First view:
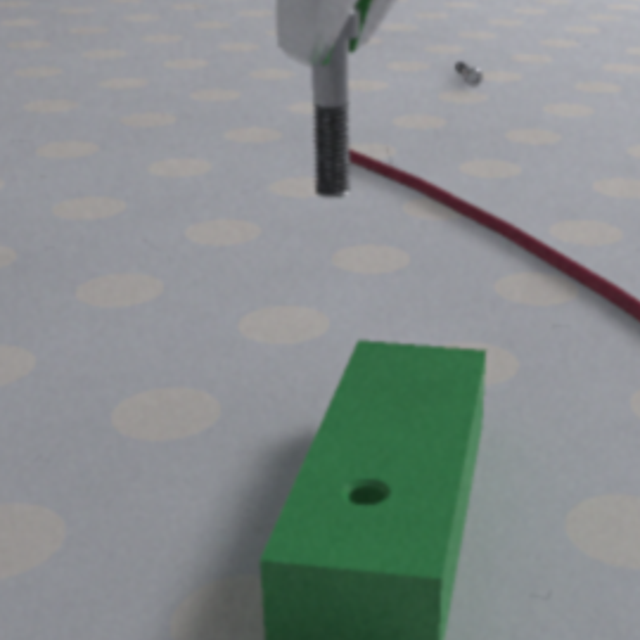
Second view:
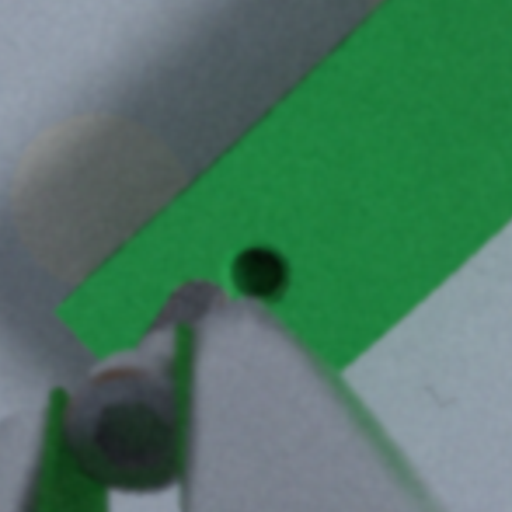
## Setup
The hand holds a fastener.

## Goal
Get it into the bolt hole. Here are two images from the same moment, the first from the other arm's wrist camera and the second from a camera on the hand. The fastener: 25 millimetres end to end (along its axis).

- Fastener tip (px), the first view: [332, 193]
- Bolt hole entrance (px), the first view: [366, 491]
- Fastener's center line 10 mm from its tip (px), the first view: [331, 120]
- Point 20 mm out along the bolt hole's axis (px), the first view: [365, 374]
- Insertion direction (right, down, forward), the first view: [-0.02, 0.89, 0.46]
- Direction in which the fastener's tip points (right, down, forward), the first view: [-0.02, 0.89, 0.46]
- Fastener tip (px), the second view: [200, 310]
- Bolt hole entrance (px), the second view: [255, 275]
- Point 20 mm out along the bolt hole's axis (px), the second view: [230, 331]
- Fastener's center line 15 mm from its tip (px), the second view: [163, 378]
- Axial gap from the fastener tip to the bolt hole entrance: 44.1 mm
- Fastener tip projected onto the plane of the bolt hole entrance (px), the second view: [265, 190]
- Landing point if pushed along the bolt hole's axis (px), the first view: [337, 463]

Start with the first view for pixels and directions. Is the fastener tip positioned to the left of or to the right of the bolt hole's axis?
Left

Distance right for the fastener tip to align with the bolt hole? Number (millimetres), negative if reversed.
4.3

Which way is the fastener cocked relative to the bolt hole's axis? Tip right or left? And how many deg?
0.0°

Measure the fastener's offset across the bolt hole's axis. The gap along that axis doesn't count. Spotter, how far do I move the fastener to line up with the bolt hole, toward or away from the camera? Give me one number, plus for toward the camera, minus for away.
+8.0 mm

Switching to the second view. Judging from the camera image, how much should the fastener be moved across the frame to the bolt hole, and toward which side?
0.9 mm toward the left

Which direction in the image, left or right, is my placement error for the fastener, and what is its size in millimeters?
Right, 0.9 mm

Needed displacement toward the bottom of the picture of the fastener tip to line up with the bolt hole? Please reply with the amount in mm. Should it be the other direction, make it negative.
9.0

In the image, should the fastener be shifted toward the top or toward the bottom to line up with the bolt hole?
Toward the bottom
